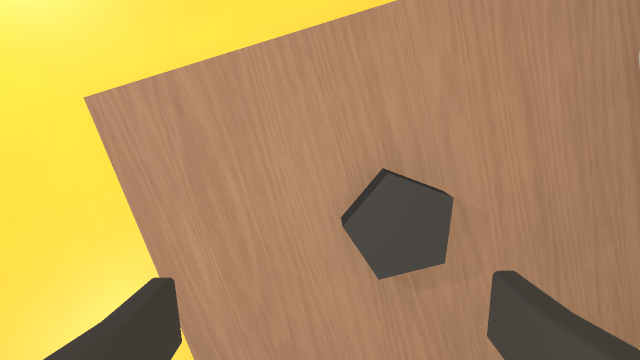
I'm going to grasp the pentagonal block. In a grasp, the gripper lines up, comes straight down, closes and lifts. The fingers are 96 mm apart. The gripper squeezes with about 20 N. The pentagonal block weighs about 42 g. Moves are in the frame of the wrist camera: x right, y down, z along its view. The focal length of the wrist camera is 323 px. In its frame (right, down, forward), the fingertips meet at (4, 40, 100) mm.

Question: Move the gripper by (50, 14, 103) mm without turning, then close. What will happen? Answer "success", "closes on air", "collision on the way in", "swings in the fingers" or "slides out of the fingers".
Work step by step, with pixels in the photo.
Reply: Open fingertips: (330, 267) and (483, 264)
Their height above the table: 6 mm
Way in: clear.
The fingers overlap it by 10 mm from their tips.
Width at the pads: 46 mm
Once gripped, the pads press on it about 20° from head-on.
Weight: about 42 g
Center of mass: (398, 224), 24 mm horizontally from the middle of where it's gripped
The pads can hold that.
Answer: success
